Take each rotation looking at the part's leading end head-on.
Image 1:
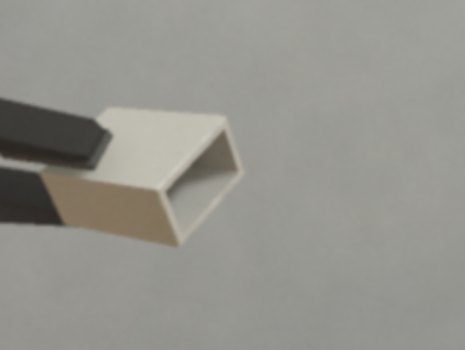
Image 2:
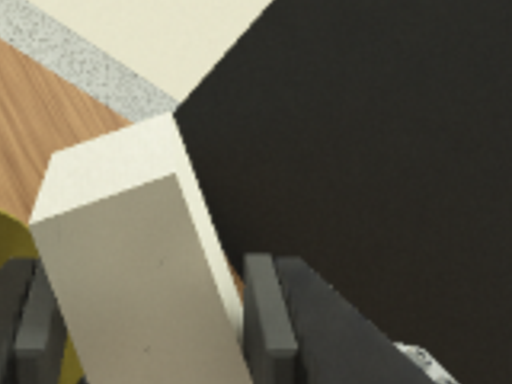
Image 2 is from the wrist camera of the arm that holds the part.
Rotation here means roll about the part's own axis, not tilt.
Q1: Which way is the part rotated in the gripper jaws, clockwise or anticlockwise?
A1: Clockwise
